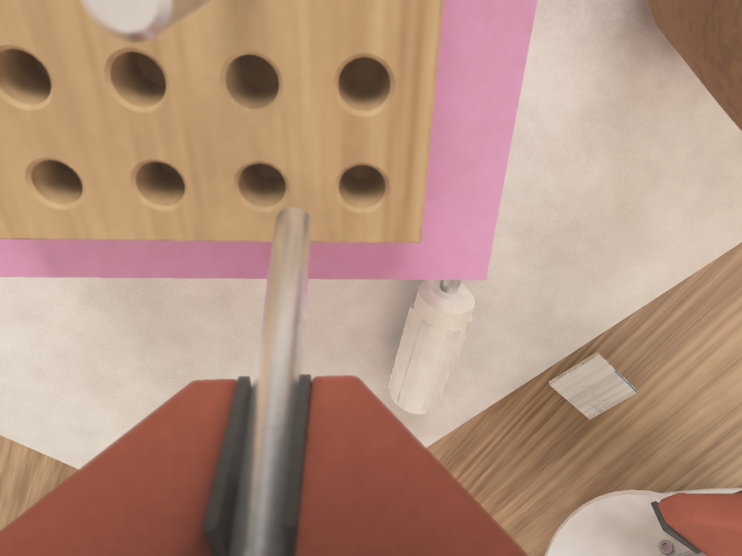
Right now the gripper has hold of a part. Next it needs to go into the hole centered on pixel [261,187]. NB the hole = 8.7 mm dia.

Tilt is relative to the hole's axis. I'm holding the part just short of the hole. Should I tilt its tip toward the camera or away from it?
Away from the camera.

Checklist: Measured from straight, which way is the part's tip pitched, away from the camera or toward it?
The tip is pitched 12.2° toward the camera.

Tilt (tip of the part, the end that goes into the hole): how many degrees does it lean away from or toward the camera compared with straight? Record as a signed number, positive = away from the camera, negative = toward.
-12.2°

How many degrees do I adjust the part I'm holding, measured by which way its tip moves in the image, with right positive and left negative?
3.9°

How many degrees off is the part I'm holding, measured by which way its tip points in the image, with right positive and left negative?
-3.9°

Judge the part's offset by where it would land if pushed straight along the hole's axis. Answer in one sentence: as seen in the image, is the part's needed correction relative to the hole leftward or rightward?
Its needed correction is leftward.

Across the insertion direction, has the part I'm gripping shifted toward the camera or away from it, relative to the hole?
It has shifted away from the camera.

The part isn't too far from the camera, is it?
Yes, it is.
